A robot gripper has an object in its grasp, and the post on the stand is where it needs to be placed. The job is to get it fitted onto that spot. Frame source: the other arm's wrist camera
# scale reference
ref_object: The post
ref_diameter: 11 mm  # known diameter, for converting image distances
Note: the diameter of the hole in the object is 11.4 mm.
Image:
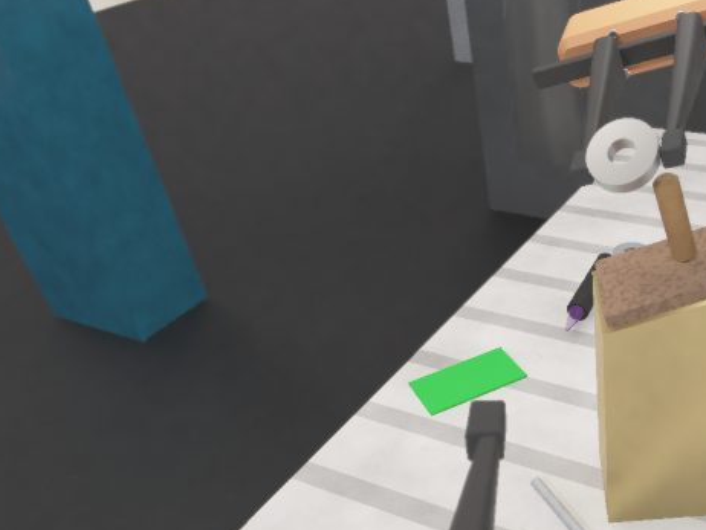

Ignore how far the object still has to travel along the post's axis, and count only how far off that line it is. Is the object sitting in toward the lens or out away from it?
out
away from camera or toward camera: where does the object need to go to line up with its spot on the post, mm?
toward camera, 2.4 mm
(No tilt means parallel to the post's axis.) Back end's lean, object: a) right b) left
b
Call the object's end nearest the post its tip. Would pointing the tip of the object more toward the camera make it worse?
No
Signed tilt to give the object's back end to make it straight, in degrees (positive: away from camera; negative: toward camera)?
+33°
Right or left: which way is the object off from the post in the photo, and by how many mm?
Left, 12.9 mm
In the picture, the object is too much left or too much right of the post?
Too much left
